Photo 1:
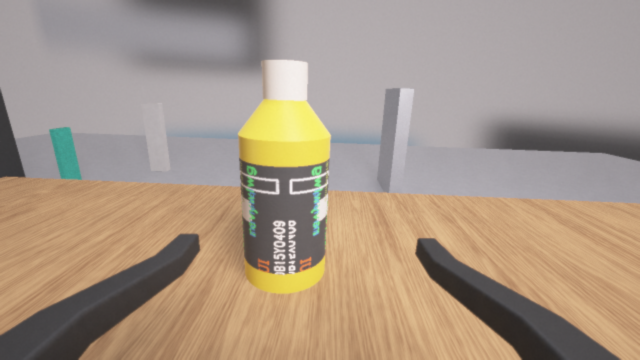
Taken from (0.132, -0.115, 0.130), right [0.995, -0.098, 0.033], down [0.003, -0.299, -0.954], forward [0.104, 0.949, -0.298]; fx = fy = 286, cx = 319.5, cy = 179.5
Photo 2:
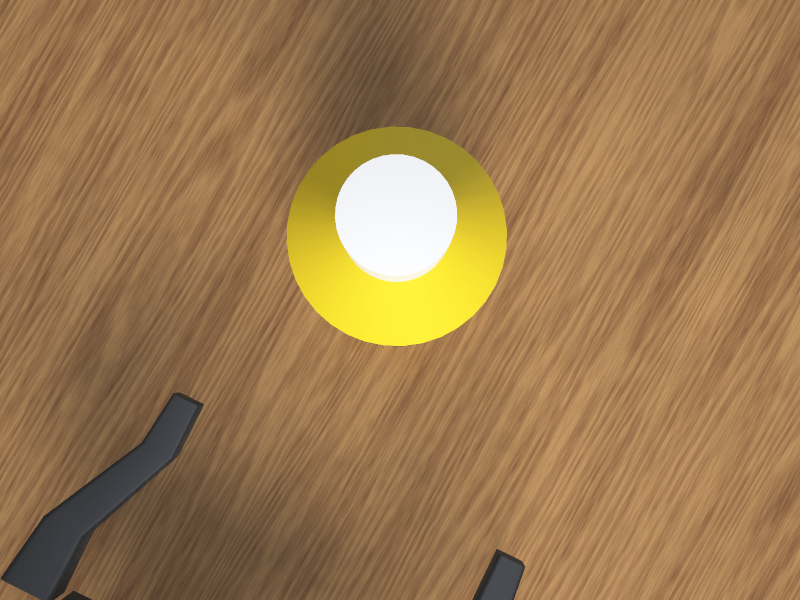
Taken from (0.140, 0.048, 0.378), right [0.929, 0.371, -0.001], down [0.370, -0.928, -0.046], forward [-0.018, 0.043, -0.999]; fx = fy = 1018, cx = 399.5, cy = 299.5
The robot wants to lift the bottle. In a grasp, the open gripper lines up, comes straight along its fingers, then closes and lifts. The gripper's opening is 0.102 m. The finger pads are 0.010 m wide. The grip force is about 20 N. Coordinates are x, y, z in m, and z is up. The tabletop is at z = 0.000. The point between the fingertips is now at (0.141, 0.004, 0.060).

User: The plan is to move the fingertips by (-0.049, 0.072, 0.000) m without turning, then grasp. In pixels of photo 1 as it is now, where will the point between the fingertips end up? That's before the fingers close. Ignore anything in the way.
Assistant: (232, 192)

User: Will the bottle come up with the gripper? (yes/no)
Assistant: no
